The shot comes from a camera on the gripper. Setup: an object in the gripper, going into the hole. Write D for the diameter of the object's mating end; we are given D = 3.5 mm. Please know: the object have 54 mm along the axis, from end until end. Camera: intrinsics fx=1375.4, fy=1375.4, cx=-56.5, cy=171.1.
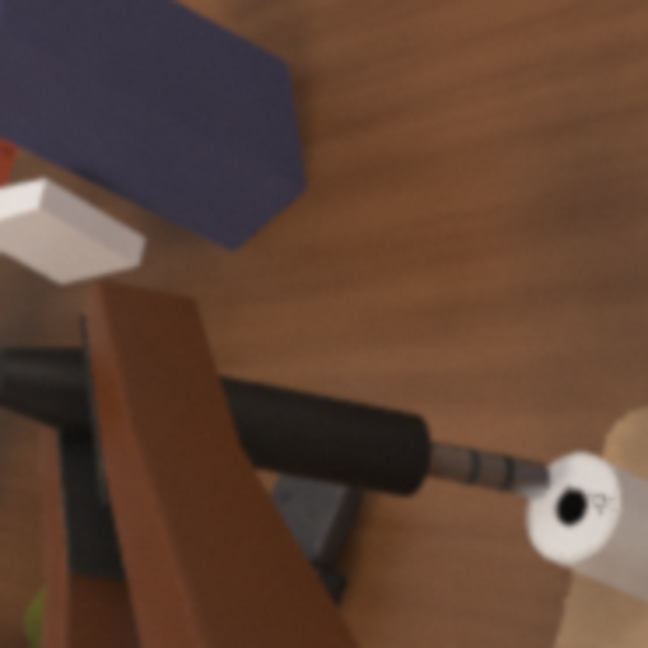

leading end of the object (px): (544, 481)
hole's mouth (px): (571, 507)
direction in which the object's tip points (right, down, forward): [0.97, 0.21, 0.15]
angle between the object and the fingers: 90°
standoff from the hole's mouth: 2 mm
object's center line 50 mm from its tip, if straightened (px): (109, 278)
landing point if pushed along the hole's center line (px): (559, 488)
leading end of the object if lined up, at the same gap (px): (556, 500)
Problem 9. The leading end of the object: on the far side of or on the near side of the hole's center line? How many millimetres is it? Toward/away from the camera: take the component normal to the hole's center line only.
far side, 2 mm
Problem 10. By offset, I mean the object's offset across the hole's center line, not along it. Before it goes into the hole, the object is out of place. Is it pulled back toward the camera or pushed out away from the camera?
Pushed out
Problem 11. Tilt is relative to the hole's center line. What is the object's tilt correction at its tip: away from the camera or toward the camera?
The tip needs 9° away from the camera.
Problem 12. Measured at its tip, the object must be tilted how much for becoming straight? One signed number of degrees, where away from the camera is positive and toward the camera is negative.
+9°
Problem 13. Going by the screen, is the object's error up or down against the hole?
The error is up on the screen.
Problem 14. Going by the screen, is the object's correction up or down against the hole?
The correction is down on the screen.
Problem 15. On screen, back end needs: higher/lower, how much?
Higher, 13°
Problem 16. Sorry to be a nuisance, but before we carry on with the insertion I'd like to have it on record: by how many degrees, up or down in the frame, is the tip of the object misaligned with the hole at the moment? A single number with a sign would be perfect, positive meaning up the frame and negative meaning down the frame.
+13°
